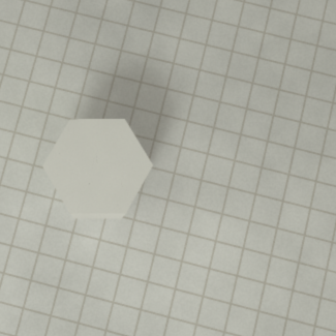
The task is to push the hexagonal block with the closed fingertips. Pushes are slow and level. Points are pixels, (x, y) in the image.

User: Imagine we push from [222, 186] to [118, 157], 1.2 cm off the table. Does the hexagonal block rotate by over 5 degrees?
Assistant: Yes.
